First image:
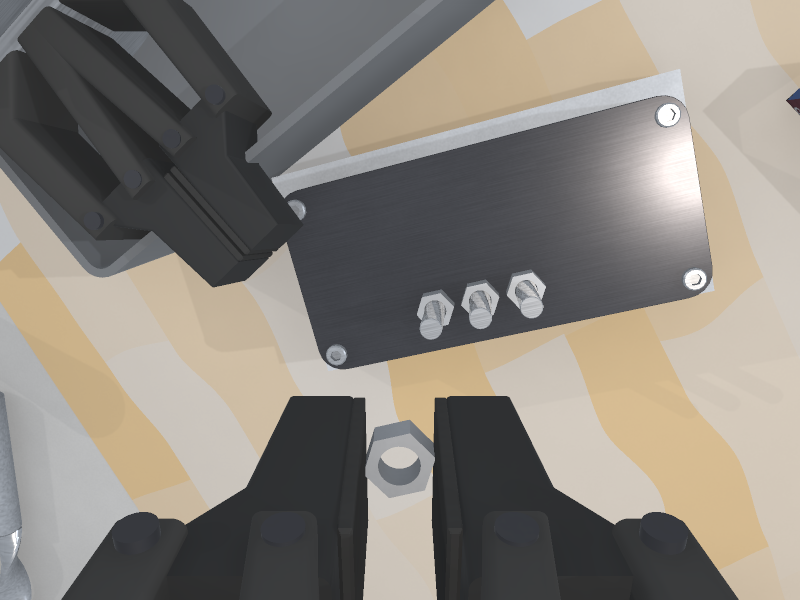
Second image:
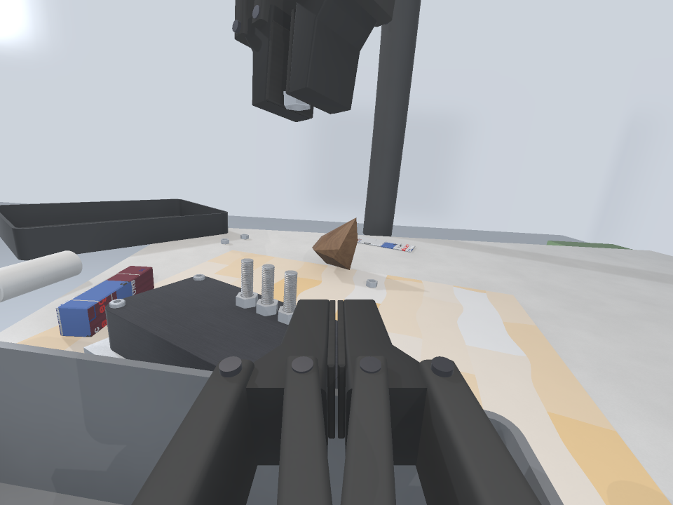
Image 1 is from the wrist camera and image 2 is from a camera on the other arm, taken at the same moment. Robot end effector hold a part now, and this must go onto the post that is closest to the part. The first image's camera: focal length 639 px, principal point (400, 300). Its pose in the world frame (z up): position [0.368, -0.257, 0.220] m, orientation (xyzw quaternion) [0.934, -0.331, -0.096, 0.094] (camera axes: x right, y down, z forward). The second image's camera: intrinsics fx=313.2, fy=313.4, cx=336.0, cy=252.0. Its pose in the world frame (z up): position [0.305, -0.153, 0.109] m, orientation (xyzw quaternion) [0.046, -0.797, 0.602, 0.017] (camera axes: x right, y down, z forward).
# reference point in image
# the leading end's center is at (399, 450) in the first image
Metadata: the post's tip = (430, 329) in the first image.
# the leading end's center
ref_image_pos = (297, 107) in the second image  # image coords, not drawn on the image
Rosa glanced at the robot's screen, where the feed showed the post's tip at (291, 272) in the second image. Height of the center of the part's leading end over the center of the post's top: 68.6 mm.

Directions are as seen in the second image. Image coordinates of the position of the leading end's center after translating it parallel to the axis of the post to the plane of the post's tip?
(290, 272)
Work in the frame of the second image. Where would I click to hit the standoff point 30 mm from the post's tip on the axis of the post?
(294, 206)
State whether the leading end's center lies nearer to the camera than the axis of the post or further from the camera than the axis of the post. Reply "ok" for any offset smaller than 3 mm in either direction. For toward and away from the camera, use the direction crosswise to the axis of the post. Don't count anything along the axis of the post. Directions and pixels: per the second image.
ok
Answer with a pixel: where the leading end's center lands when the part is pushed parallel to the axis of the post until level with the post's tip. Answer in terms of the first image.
(430, 327)
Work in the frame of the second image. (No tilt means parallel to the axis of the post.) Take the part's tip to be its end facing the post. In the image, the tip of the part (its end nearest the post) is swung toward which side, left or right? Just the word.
right
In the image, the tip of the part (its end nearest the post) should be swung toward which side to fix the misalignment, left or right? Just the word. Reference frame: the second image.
left
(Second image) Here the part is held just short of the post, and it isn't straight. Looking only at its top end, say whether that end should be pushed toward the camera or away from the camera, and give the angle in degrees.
Toward the camera, 5°
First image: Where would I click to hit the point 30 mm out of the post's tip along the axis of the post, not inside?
(420, 368)
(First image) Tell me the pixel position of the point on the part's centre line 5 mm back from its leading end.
(399, 465)
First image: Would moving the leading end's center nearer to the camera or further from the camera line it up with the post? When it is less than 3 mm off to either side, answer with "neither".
neither
